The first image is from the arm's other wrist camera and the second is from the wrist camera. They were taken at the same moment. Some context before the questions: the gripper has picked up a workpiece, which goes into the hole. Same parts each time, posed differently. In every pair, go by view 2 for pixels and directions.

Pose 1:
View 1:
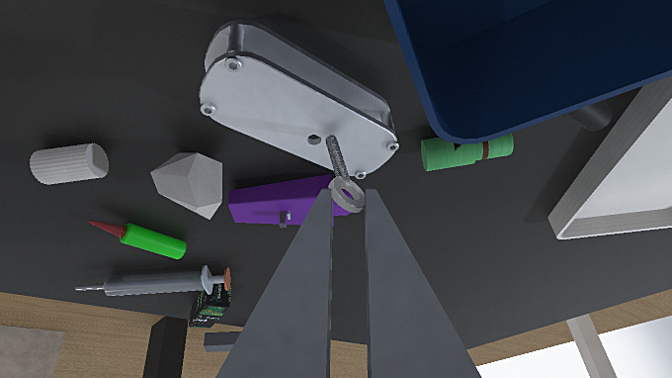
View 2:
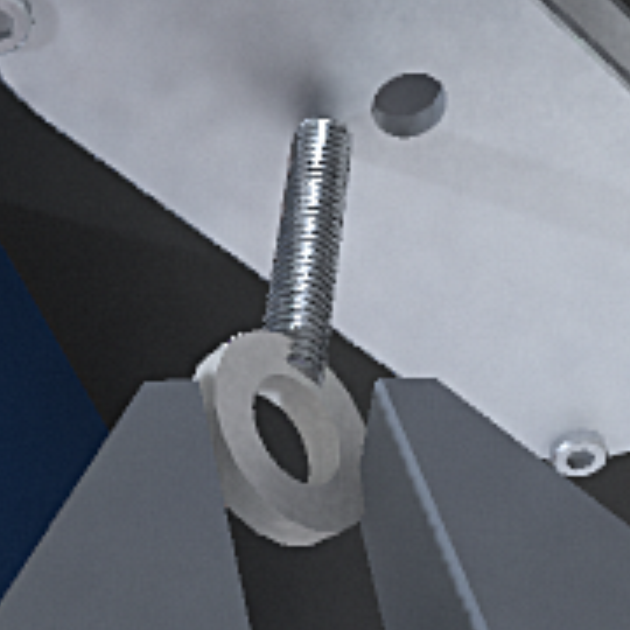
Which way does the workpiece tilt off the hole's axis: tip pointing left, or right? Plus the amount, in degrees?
8.8° right
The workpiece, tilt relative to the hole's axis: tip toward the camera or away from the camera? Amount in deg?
4.8° toward
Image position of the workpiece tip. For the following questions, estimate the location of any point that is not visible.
(322, 139)
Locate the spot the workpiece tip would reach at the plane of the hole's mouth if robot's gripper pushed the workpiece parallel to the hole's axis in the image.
(320, 123)

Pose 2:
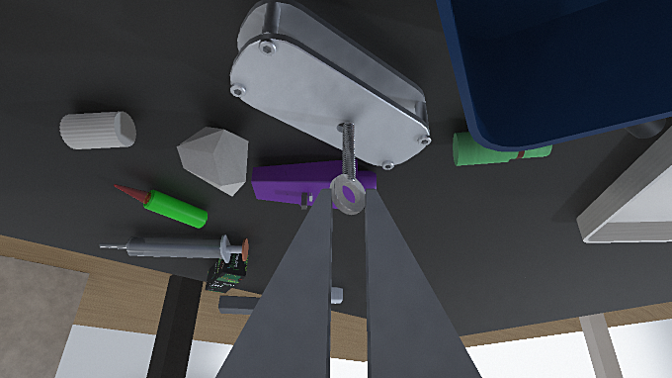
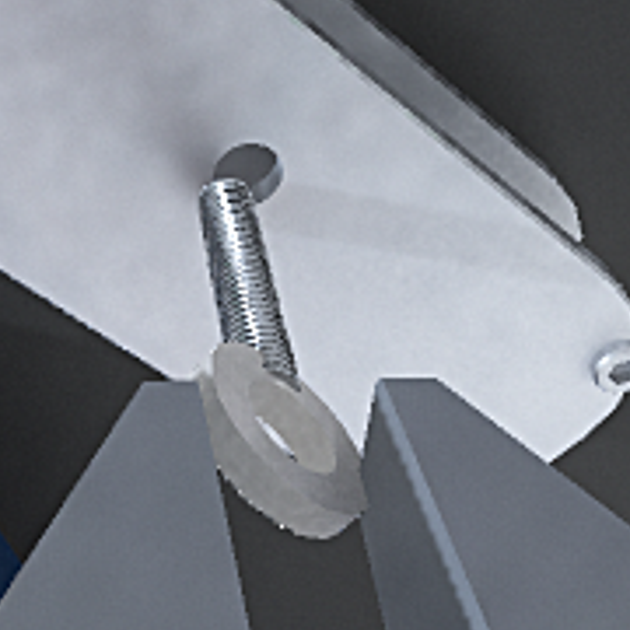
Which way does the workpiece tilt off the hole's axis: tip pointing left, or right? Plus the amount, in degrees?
0.1° right
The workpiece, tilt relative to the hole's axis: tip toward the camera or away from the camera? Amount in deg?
0.0°
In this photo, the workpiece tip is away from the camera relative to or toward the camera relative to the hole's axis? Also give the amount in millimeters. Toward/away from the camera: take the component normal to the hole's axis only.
1.4 mm away
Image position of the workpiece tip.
(225, 201)
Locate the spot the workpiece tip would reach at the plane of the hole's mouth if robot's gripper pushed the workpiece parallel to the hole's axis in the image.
(224, 196)

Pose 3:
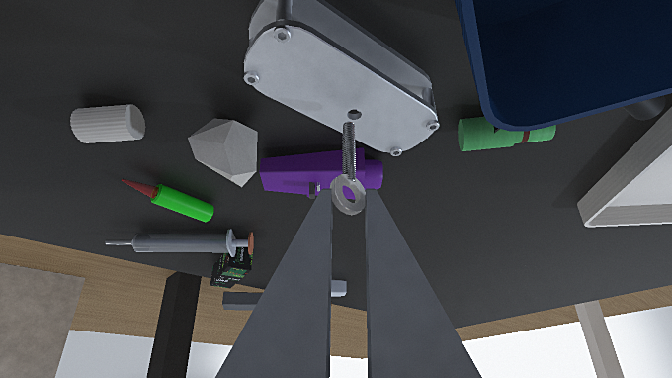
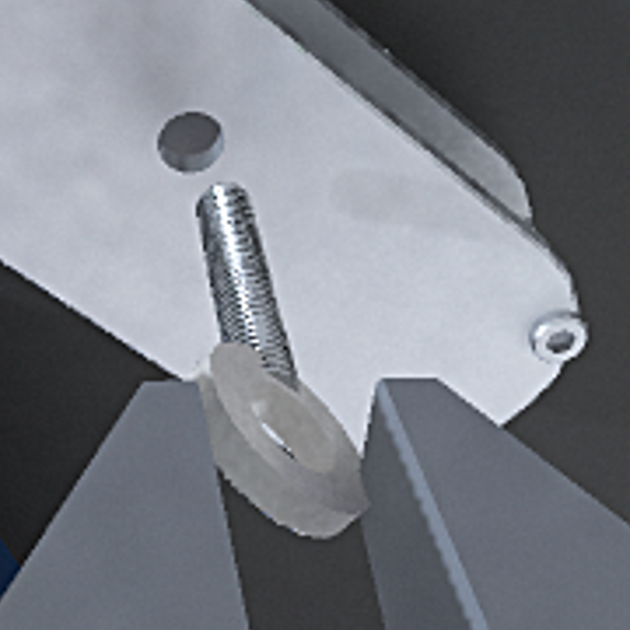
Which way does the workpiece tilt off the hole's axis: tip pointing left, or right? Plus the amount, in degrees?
1.7° left
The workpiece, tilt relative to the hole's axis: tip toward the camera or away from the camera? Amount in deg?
0.3° away
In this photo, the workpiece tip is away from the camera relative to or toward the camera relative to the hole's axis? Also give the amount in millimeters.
2.7 mm away
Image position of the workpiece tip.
(223, 206)
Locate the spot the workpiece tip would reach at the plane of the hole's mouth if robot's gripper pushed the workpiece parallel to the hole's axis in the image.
(216, 165)
